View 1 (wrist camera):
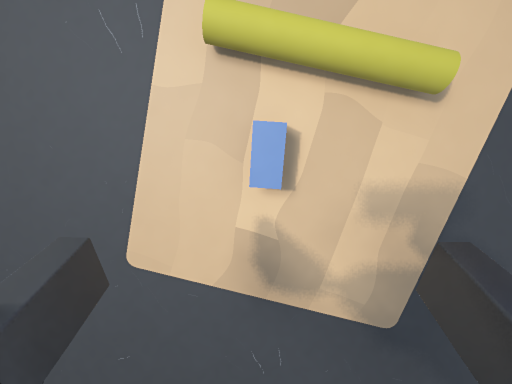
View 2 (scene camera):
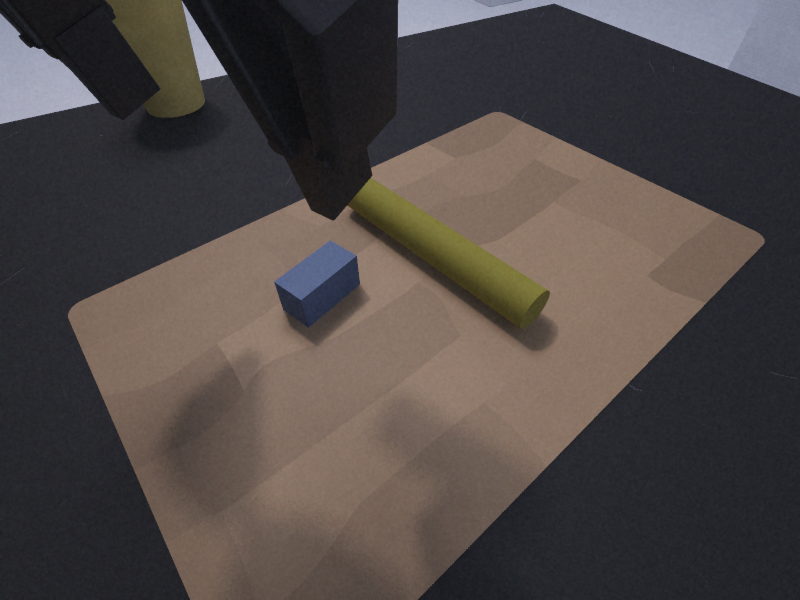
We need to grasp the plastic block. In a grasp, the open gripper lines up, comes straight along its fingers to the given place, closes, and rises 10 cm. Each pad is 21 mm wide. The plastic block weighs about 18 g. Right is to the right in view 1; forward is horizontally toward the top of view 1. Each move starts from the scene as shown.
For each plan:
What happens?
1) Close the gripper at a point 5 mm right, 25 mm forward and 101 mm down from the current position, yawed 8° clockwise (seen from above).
It's held firmly, and lifts cleanly.
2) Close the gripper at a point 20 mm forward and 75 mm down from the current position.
The fingers miss it, and close on air.
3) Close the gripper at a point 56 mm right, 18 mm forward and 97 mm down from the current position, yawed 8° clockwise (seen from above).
A finger hits the plastic block on the way in.
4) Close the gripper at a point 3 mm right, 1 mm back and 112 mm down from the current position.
A finger hits the table on the way in.
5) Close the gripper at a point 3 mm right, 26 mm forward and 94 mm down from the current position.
It's held firmly, and lifts cleanly.
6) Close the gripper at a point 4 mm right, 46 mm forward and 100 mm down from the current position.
It's held firmly, and lifts cleanly.
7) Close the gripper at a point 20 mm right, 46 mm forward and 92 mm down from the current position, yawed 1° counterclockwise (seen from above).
It's held firmly, and lifts cleanly.
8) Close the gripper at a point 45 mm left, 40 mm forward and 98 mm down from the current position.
A finger hits the plastic block on the way in.
